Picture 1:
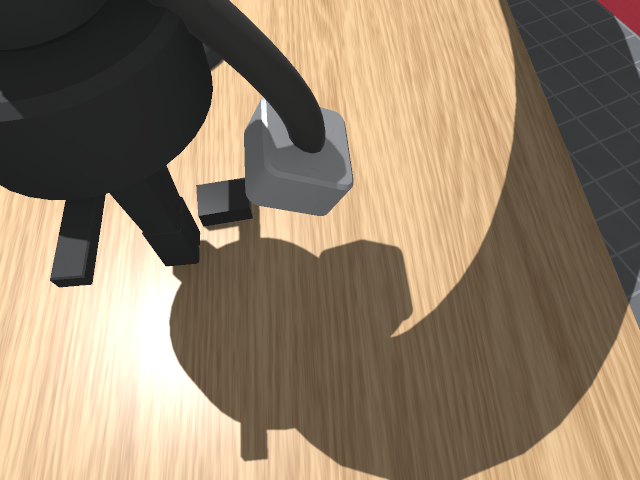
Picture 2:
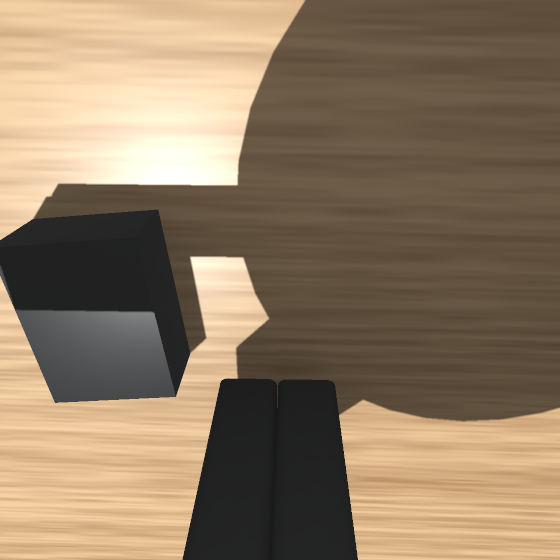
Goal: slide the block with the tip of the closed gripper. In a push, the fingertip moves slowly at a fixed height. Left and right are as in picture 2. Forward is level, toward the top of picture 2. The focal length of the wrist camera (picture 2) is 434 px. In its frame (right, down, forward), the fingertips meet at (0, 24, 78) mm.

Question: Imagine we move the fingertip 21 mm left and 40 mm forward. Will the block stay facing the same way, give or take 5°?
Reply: No

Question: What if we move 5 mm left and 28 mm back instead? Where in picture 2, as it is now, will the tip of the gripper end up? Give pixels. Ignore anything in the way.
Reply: (255, 515)

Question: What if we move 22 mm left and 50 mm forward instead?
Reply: (99, 119)
